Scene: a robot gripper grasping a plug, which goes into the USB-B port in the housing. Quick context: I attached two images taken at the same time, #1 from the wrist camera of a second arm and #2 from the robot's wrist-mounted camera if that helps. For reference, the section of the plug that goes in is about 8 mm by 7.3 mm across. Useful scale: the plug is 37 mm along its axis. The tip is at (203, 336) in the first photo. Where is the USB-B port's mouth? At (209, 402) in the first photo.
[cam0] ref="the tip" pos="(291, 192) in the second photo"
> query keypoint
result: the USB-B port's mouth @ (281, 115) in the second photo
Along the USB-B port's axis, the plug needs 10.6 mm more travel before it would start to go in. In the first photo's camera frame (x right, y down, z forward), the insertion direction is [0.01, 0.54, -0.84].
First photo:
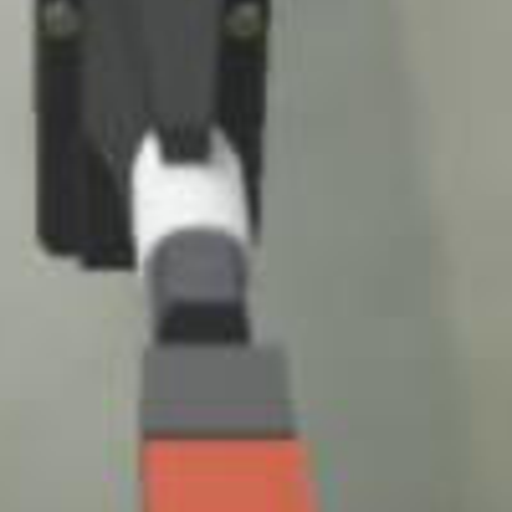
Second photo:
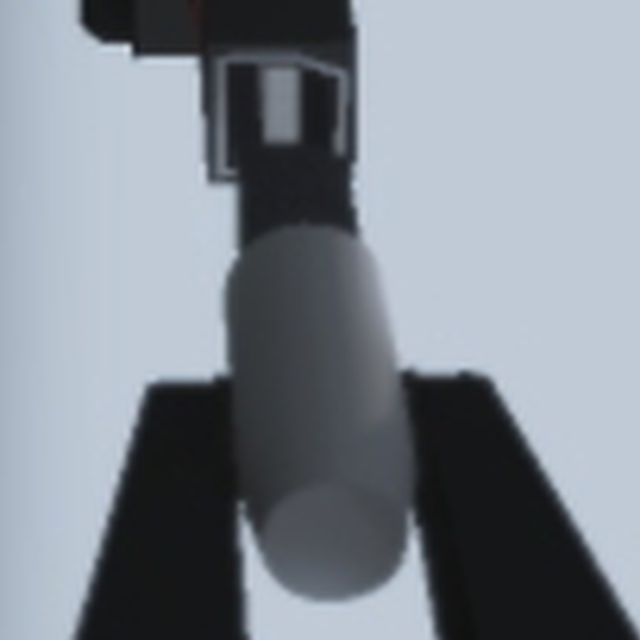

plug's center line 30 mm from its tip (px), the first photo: (188, 184)
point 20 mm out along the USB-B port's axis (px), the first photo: (198, 284)
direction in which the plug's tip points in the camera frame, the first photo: [0.01, 0.54, -0.84]
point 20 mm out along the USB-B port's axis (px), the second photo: (300, 267)
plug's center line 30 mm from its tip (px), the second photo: (324, 463)
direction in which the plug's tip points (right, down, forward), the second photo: [-0.03, -0.51, 0.86]
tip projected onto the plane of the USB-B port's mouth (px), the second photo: (281, 115)
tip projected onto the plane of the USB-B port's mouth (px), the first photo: (209, 402)
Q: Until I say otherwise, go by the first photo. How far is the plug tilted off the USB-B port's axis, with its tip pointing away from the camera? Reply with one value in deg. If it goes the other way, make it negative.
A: -0.1
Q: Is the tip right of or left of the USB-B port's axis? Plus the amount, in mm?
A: 0.0 mm
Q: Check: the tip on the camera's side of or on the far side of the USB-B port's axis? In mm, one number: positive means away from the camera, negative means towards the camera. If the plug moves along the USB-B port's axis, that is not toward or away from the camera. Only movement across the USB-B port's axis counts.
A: 0.0
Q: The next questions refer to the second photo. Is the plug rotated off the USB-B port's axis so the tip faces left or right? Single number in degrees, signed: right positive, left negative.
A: 0.1
